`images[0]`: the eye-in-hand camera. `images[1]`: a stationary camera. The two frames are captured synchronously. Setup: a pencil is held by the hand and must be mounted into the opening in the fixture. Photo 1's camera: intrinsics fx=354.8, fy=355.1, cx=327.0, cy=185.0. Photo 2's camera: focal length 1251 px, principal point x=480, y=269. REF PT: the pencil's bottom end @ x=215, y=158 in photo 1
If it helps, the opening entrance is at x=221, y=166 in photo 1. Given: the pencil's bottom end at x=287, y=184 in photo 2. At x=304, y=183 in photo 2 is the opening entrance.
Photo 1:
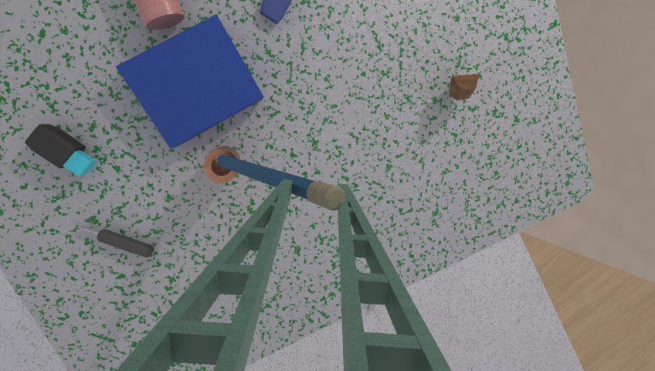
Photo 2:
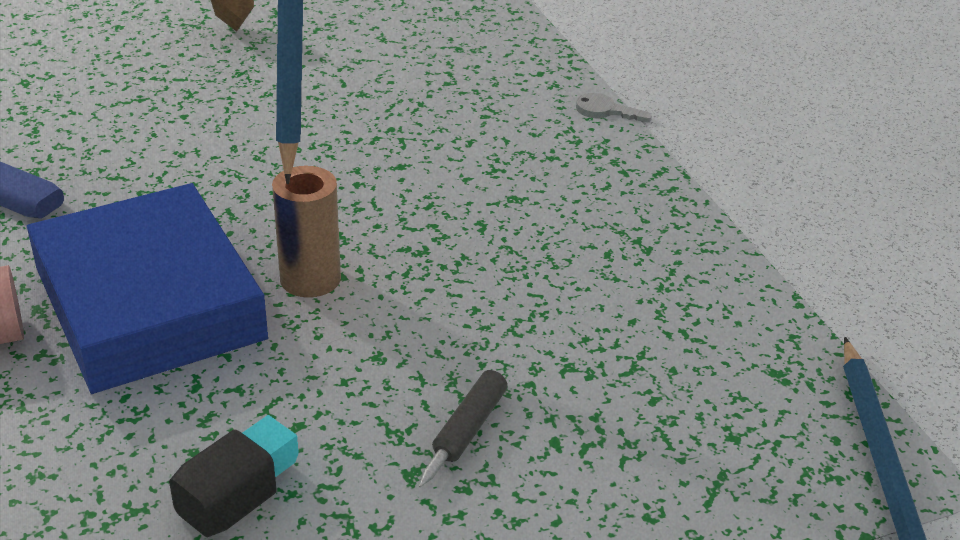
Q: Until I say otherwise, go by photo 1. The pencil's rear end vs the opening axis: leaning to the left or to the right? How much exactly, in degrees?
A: Right, 21.3 degrees
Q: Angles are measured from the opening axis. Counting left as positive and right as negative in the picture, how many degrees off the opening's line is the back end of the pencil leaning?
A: -21.3°
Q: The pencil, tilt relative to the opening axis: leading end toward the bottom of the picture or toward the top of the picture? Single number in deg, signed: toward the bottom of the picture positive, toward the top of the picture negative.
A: -1.5
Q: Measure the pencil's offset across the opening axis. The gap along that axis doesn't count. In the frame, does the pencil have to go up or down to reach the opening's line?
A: It has to go down in the frame.
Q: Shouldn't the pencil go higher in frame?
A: No
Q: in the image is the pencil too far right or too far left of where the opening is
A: too far left
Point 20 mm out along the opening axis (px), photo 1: x=219, y=169
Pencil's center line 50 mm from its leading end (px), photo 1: x=240, y=166
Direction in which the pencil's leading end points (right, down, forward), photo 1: [-0.55, -0.16, 0.82]
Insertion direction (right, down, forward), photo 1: [-0.21, -0.16, 0.96]
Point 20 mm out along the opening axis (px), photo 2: x=301, y=137
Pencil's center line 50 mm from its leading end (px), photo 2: x=289, y=48
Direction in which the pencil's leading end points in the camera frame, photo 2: [-0.06, 0.96, 0.29]
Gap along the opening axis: 2 mm
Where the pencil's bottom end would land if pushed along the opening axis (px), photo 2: x=287, y=188
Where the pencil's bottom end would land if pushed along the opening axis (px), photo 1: x=215, y=158
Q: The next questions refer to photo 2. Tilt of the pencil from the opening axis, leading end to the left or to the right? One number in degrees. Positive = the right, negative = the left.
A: -4.8
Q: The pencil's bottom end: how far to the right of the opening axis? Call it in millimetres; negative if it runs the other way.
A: -6
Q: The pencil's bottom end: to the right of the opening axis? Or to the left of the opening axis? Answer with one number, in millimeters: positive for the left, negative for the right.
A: 6
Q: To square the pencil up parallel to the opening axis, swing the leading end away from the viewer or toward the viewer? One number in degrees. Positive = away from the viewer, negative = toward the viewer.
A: 20.8
